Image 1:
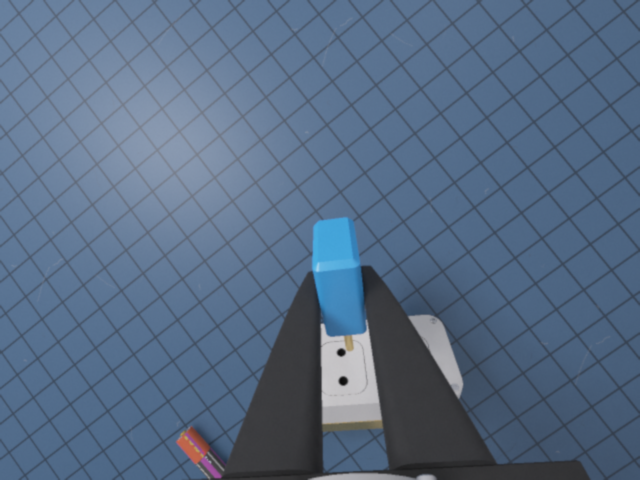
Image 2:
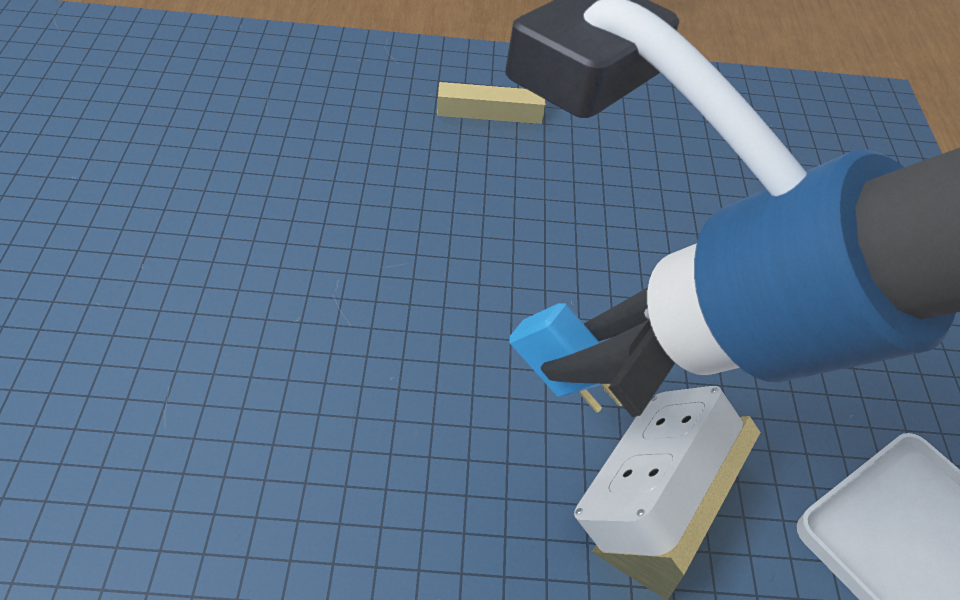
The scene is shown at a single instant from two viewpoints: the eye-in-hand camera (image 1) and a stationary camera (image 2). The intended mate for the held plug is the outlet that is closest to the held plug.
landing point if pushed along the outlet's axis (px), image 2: (651, 463)
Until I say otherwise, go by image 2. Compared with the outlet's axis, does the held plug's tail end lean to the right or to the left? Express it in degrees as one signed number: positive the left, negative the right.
5
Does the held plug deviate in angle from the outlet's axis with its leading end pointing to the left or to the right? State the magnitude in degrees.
5° right
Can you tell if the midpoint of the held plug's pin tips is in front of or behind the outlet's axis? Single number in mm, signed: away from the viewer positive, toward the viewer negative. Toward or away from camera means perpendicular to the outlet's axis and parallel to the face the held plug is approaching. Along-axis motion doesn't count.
1.2
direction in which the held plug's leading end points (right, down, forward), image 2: [0.66, 0.74, 0.17]
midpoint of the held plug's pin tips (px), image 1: (348, 334)
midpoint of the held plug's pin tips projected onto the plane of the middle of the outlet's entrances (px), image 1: (353, 371)
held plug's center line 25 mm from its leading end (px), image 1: (343, 300)
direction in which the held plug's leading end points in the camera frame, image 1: [0.16, 0.82, 0.55]
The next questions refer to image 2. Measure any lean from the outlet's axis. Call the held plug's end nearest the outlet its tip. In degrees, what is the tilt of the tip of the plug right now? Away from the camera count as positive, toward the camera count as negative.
-5°
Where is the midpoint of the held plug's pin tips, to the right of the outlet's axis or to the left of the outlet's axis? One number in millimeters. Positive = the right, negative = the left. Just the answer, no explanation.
7.8
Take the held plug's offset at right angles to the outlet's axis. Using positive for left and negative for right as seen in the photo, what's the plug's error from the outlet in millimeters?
-7.8 mm
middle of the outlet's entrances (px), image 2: (640, 472)
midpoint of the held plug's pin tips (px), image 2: (610, 407)
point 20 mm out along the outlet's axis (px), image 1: (339, 349)
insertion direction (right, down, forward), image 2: [0.58, 0.77, 0.26]
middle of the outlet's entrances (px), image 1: (342, 366)
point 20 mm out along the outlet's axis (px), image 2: (620, 446)
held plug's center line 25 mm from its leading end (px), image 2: (580, 373)
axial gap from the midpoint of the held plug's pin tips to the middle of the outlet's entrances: 41.4 mm
